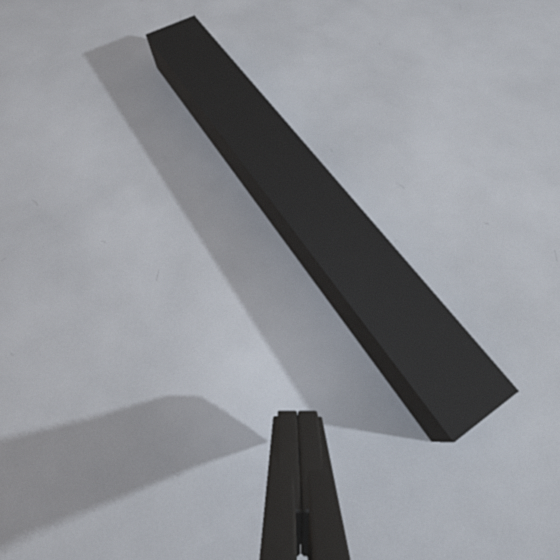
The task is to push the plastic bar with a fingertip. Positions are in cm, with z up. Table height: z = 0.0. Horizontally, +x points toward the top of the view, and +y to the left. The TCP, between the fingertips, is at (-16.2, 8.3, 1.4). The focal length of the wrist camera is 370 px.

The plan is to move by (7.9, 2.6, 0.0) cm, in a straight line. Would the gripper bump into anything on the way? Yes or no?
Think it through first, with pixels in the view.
Path of the gripper's tip: (297, 429) to (236, 239)
Height above the table: 1.4 cm to 1.4 cm
Nothing is in the way.
Answer: No

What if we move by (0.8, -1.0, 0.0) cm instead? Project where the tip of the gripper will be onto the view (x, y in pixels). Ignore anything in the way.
(323, 407)

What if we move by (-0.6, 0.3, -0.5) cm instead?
(290, 449)

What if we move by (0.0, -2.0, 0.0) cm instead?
(353, 429)
